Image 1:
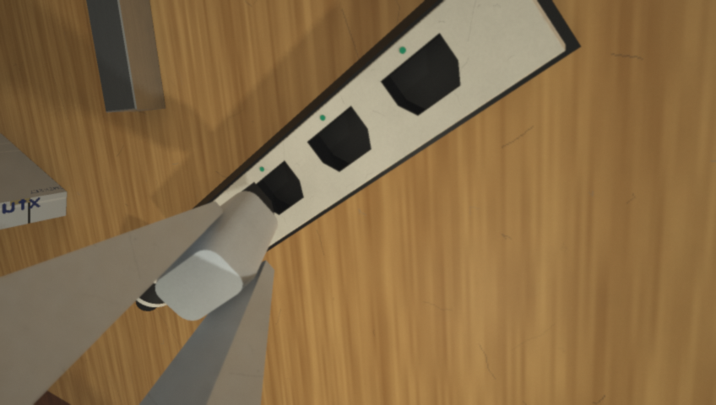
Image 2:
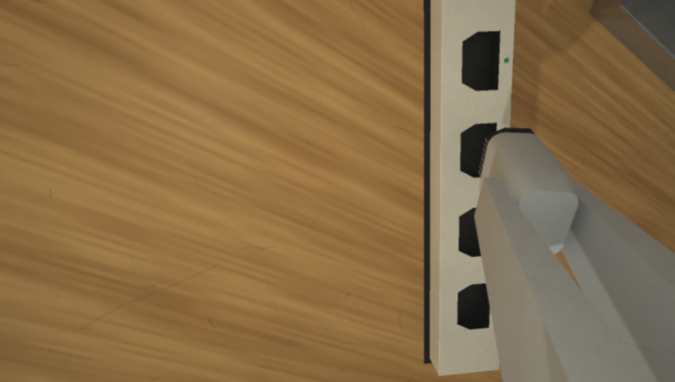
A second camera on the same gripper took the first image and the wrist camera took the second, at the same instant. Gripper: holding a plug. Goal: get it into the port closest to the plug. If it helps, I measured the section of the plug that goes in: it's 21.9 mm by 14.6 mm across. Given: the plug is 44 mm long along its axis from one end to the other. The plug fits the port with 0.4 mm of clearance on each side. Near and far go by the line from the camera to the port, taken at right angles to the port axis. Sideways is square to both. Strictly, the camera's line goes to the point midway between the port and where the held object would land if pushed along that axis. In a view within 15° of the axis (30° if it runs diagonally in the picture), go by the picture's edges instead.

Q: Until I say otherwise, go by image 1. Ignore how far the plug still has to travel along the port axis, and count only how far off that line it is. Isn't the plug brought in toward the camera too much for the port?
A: No

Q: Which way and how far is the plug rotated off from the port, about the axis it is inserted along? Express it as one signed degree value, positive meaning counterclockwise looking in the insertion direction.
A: -3°

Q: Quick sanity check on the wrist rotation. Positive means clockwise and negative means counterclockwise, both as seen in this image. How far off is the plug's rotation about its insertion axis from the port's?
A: 3°

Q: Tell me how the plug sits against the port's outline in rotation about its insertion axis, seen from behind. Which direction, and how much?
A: Clockwise, 3 degrees

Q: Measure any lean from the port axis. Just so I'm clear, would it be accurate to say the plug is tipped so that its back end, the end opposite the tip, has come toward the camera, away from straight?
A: Yes

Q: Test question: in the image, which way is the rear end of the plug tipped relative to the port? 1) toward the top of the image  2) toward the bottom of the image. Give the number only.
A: 2

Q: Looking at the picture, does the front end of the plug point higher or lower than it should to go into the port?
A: higher

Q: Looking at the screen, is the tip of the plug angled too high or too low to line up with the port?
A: Too high
